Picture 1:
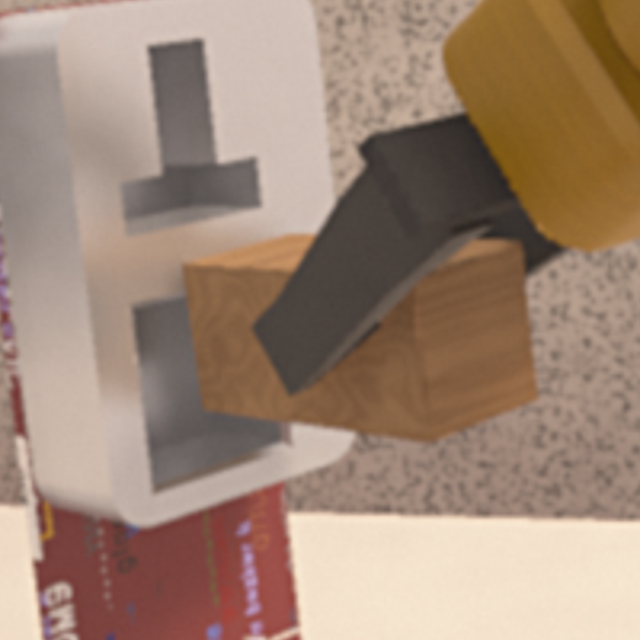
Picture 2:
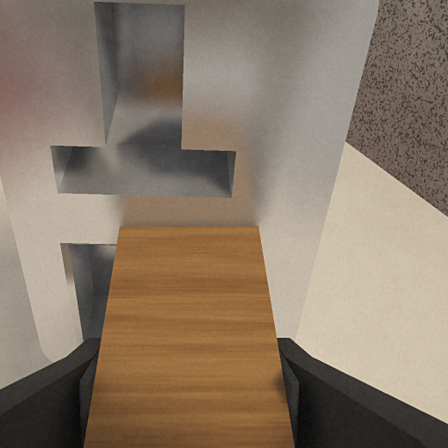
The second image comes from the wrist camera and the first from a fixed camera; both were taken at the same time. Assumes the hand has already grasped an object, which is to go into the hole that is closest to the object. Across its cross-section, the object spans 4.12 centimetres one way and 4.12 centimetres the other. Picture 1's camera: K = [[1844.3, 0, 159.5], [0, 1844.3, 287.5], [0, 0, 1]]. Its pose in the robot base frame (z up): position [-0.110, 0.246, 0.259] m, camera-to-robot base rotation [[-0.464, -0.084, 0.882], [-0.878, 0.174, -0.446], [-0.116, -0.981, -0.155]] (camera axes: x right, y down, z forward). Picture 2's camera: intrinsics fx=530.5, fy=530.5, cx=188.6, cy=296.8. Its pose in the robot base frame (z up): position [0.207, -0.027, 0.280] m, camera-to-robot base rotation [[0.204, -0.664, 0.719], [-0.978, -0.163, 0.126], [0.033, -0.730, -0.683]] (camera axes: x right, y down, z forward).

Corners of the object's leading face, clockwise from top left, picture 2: [122, 226], [255, 226], [245, 319], [132, 319]

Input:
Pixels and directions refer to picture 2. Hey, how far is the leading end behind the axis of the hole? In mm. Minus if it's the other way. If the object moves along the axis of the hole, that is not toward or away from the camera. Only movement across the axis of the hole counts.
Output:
-14.4

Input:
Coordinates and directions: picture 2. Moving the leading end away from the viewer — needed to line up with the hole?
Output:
Yes
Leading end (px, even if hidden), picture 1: [245, 319]
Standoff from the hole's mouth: 0.2 mm
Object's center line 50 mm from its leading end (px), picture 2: [189, 405]
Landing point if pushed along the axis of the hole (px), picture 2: [189, 276]
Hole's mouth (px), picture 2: [147, 306]

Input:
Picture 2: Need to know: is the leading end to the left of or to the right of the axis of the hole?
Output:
Right

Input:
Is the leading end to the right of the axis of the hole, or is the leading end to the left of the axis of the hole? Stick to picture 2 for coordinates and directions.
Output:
Right
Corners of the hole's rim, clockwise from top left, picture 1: [136, 310], [269, 276], [287, 443], [157, 486]
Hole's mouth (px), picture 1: [214, 379]
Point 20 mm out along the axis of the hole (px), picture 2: [144, 350]
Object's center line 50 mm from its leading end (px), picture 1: [374, 331]
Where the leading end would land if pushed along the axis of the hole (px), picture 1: [245, 319]

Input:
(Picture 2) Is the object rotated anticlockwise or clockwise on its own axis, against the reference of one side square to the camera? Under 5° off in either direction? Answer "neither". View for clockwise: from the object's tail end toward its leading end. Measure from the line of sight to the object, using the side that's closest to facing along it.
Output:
neither
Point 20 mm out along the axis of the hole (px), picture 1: [263, 385]

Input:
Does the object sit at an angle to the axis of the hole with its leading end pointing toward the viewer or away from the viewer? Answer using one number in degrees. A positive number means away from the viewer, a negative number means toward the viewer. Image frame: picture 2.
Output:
0.0
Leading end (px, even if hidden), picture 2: [189, 276]

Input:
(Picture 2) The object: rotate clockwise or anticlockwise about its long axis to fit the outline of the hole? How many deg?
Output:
Clockwise, 1.9°

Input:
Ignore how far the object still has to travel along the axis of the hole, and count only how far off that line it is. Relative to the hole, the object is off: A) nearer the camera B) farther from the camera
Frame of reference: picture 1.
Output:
B

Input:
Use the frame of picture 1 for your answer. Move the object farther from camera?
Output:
No
